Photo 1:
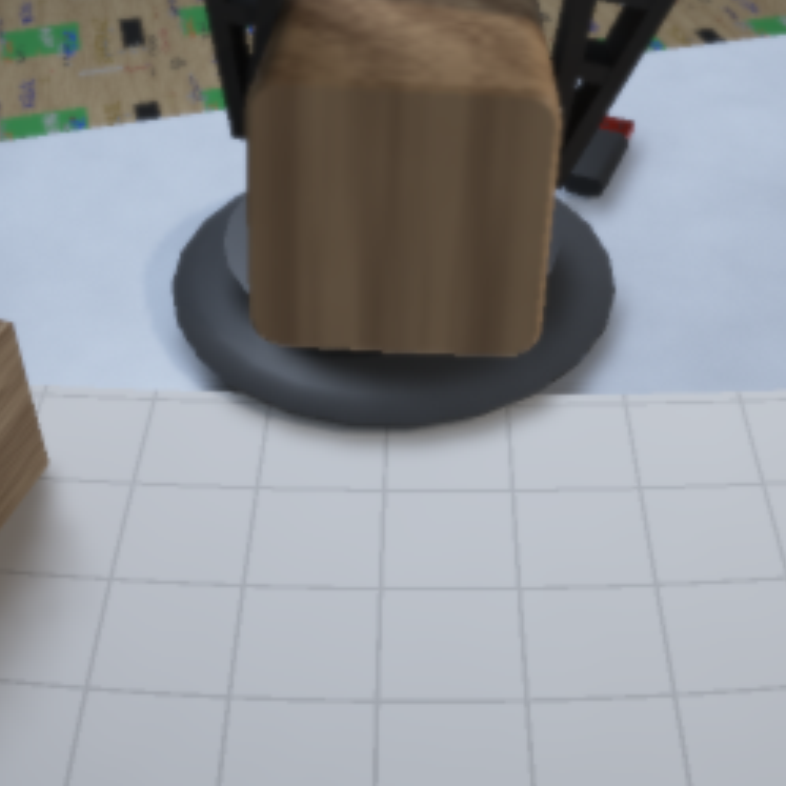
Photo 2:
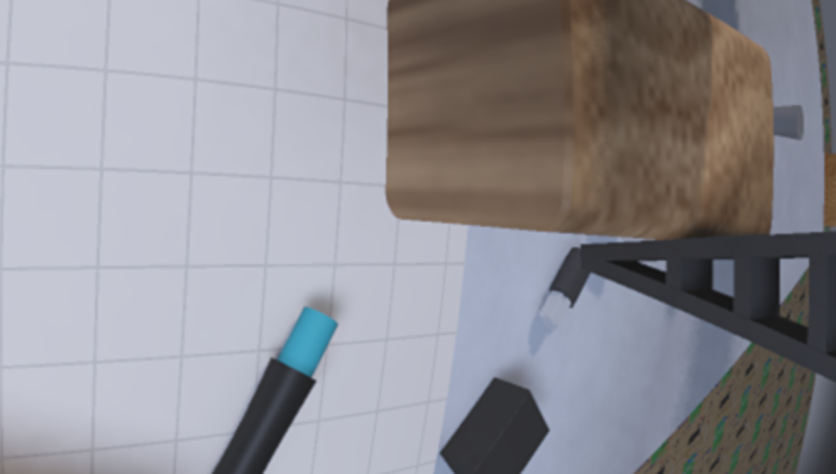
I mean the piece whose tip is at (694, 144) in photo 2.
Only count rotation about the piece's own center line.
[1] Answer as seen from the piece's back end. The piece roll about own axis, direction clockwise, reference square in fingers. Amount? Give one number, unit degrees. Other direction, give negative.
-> 7
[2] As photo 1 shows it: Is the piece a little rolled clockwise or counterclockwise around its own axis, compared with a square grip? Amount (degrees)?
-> 7 deg counterclockwise
